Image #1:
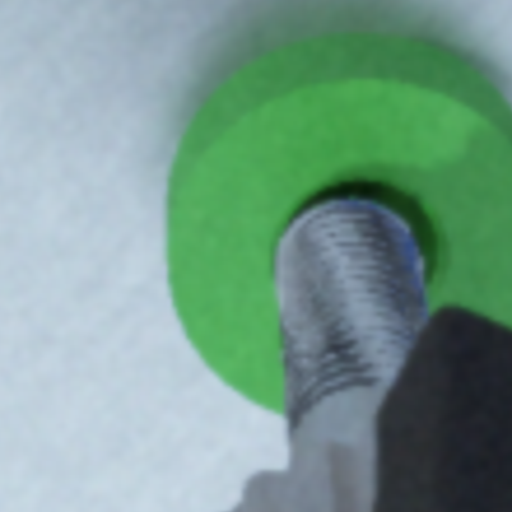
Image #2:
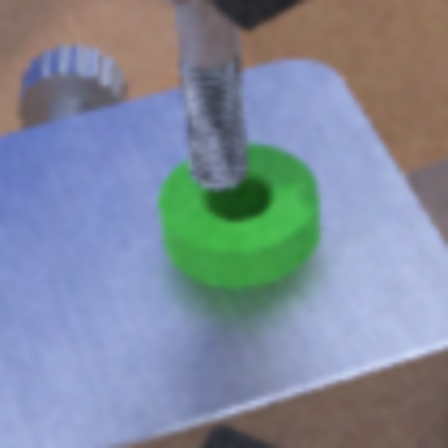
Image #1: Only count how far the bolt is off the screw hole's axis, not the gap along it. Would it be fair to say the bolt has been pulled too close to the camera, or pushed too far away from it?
pulled
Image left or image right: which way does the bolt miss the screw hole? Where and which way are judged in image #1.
Image left
